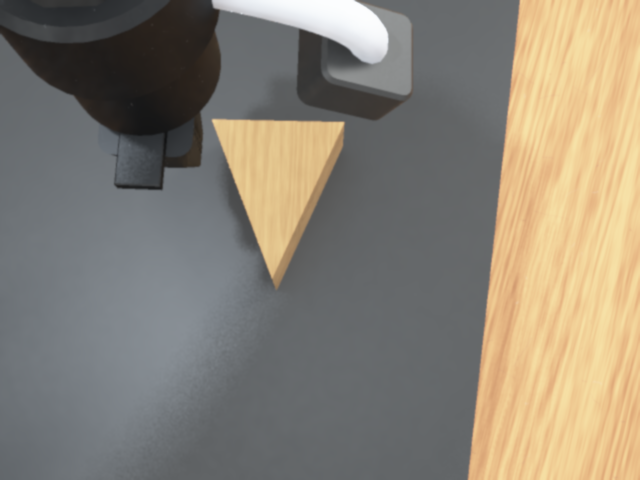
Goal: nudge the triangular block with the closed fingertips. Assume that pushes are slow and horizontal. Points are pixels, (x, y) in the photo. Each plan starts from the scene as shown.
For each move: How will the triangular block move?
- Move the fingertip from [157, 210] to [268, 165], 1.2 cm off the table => It slides, and turns clockwise by about 25° (seen from above).
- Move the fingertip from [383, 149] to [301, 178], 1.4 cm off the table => It slides, and turns counterclockwise by about 20° (seen from above).
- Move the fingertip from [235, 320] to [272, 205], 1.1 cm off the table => It slides, and turns counterclockwise by about 20° (seen from above).
